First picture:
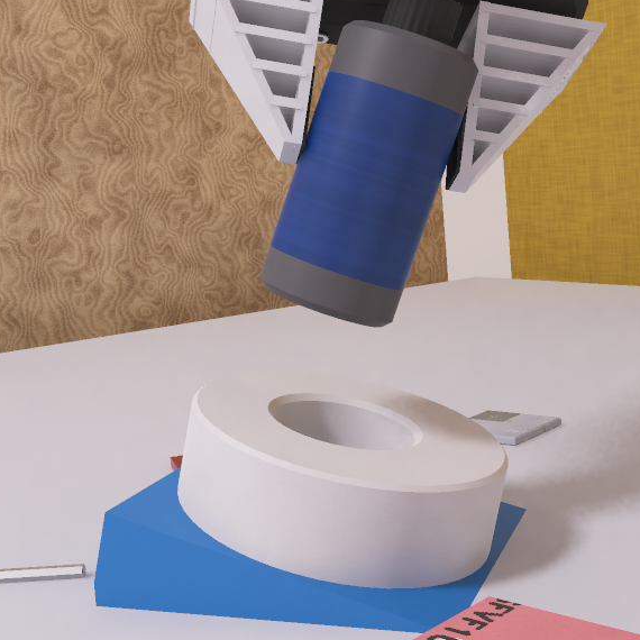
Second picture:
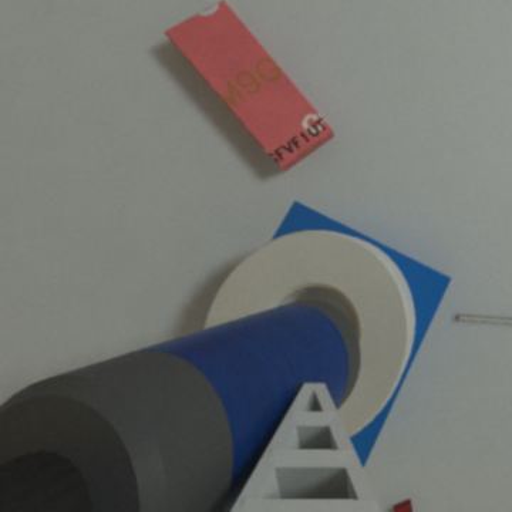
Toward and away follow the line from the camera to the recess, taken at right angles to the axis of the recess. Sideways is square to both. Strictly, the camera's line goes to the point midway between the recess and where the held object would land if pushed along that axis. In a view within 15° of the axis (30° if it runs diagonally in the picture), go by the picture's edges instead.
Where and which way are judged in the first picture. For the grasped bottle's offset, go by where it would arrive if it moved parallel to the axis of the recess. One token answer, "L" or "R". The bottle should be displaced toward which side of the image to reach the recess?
R
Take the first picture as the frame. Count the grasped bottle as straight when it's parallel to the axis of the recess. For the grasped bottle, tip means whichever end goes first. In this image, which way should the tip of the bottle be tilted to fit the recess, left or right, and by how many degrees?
Right, 8 degrees
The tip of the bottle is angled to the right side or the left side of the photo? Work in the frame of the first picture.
It is angled to the left side.
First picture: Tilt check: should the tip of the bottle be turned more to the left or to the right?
right
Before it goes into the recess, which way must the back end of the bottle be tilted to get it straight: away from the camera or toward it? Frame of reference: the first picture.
The back end must be tilted 6° toward the camera.
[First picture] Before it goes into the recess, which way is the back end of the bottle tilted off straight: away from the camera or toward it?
The back end is tilted 6° away from the camera.
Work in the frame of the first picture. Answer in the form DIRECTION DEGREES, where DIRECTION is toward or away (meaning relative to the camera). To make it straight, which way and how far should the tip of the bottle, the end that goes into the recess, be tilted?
away 6
